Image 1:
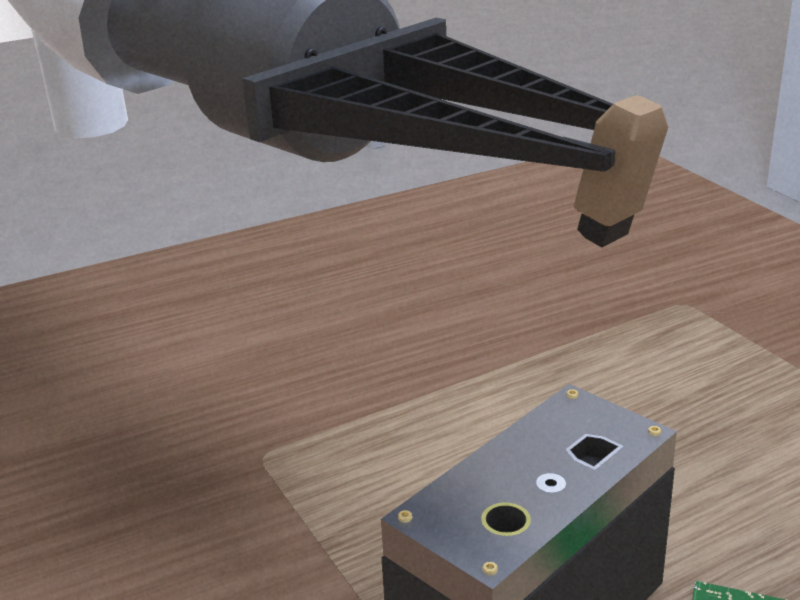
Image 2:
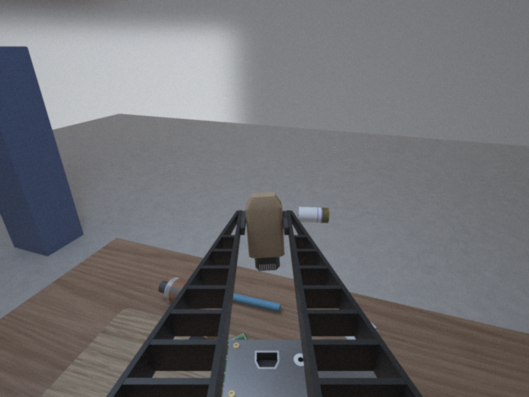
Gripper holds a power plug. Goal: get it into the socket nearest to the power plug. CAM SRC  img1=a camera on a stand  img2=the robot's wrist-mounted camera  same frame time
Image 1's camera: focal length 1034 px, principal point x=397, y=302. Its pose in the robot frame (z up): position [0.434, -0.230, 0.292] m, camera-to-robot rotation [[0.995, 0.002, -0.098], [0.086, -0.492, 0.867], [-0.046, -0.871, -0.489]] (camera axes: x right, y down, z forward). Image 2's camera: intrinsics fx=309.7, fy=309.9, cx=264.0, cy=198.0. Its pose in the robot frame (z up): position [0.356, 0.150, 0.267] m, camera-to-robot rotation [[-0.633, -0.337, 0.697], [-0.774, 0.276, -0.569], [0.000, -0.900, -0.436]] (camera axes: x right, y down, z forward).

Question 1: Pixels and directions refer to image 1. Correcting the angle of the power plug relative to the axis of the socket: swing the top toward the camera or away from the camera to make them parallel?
away
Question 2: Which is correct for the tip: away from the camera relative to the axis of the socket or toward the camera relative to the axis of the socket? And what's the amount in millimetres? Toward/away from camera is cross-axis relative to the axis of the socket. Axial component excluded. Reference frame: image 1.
away, 1 mm
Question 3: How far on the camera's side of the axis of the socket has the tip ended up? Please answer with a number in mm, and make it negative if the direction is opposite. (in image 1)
-1
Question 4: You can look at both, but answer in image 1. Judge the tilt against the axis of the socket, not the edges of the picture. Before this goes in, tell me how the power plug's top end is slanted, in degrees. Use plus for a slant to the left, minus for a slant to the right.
-12°
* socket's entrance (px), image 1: x=592, y=449
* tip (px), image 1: x=600, y=233
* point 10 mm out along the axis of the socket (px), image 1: x=593, y=425
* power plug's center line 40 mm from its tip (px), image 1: x=636, y=112
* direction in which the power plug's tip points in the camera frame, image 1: [-0.14, 0.81, 0.56]
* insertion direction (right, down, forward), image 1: [0.05, 0.87, 0.49]
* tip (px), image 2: x=267, y=266
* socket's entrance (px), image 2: x=266, y=359
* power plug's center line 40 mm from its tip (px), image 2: x=263, y=198
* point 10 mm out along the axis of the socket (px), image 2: x=267, y=349
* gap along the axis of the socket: 81 mm
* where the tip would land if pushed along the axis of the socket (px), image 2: x=267, y=361
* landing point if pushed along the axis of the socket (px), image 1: x=588, y=448
